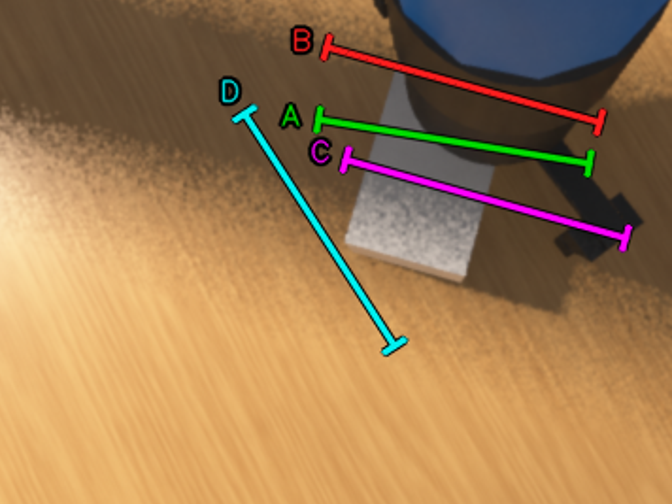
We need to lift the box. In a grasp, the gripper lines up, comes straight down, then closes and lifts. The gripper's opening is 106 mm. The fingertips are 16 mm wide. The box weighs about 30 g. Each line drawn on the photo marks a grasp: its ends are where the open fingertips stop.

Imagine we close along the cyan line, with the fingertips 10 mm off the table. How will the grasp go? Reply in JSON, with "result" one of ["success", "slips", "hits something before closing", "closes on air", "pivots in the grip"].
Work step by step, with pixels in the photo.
Open fingertips: (244, 113) and (394, 346)
Way in: clear.
The fingers overlap it by 31 mm from their tips.
They meet a corner or a slope.
That's too steep for friction to hold.
Answer: {"result": "slips"}
